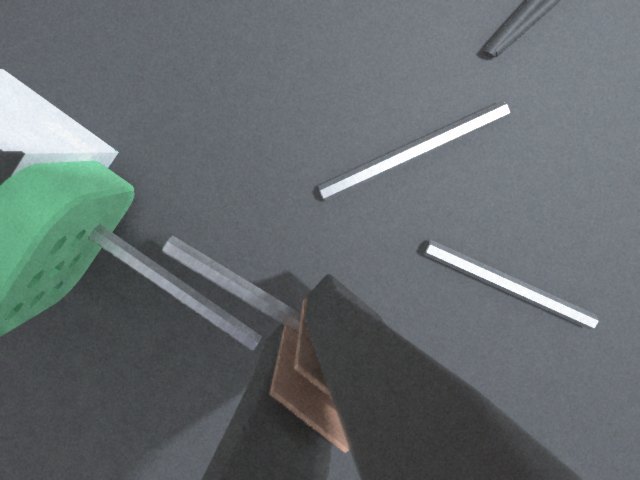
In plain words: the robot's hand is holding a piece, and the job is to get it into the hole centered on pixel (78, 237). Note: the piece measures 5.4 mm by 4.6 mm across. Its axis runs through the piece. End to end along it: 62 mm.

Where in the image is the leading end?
(166, 243)
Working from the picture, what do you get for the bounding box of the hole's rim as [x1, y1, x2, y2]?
[70, 229, 85, 246]
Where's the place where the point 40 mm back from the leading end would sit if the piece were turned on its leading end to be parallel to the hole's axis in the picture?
(289, 329)
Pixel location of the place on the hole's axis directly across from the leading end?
(139, 280)
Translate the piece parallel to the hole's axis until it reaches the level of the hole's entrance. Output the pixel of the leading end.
(105, 200)
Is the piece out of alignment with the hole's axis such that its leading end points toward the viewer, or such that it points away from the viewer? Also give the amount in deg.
Away, 2°
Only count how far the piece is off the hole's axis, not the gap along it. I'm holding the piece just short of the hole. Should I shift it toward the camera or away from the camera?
I should shift it away from the camera.
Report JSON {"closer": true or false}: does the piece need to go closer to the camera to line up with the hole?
{"closer": false}
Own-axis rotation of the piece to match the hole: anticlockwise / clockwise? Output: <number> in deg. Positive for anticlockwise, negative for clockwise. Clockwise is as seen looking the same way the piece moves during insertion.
-2
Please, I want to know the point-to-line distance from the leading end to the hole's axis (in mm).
12 mm
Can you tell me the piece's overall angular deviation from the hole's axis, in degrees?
4°
